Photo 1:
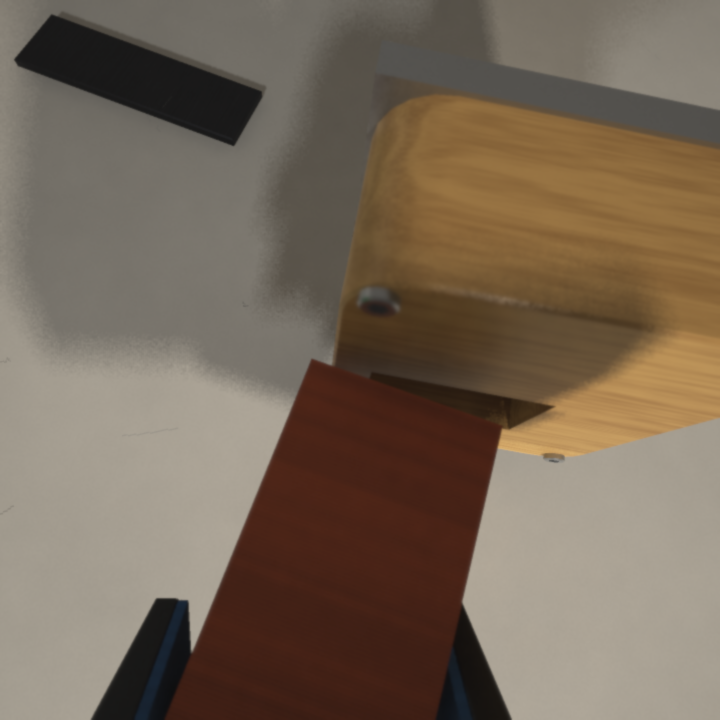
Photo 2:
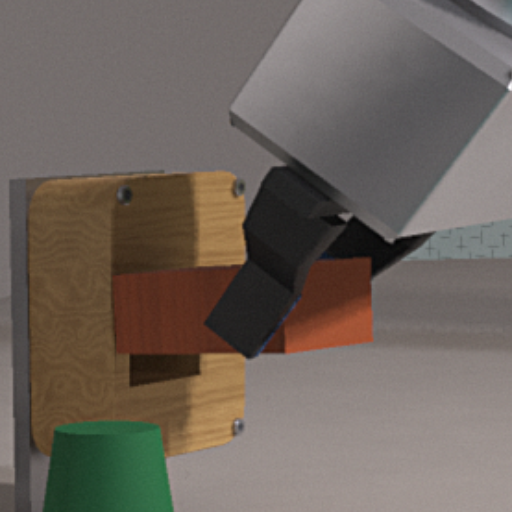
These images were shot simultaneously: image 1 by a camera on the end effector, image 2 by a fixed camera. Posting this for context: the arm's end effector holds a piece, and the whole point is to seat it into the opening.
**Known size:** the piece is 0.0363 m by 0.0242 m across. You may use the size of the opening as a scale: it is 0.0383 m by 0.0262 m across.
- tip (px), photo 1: (395, 410)
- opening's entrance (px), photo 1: (448, 404)
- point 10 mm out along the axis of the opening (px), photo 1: (443, 447)
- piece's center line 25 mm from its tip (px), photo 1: (355, 534)
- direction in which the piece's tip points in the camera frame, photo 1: [0.32, -0.87, 0.37]
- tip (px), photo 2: (157, 309)
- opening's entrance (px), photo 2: (165, 340)
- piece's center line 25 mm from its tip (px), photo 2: (219, 308)
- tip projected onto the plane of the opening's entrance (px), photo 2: (140, 309)
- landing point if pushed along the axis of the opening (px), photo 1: (399, 380)
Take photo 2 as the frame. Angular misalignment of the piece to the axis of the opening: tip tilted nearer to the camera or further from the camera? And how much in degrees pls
10° further
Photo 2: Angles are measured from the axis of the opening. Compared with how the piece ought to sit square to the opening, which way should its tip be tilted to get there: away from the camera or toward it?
Toward it
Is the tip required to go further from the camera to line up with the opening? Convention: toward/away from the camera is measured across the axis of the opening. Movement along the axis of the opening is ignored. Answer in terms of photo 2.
yes
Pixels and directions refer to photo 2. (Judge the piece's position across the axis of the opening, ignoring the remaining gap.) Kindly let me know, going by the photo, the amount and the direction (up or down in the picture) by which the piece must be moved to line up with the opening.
Down, 9.5 mm
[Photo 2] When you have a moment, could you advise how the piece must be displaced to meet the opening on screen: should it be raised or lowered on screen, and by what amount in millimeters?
Lowered, 9.5 mm
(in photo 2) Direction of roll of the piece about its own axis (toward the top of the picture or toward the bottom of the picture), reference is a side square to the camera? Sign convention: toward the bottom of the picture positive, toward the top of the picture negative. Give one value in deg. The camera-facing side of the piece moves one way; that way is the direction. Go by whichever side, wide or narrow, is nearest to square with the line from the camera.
4
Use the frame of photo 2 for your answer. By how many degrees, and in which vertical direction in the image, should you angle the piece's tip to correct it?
2° up
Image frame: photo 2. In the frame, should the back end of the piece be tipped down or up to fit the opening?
down
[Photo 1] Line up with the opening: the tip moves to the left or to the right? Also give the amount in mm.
10.9 mm right
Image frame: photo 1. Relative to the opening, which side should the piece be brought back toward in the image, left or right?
Right
